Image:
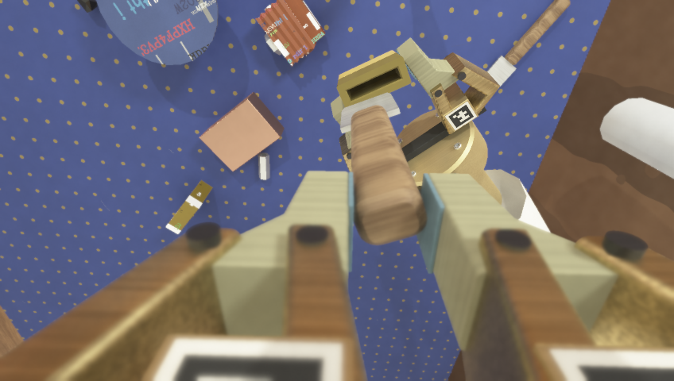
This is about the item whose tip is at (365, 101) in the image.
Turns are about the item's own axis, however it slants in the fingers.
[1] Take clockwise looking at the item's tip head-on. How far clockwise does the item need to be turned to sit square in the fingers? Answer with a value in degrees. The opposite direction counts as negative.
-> -20
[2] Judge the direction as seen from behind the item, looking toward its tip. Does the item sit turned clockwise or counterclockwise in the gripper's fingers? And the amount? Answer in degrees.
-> counterclockwise, 20°
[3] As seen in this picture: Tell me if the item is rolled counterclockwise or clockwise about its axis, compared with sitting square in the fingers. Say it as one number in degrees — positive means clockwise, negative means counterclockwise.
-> -20
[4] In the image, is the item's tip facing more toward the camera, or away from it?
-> away
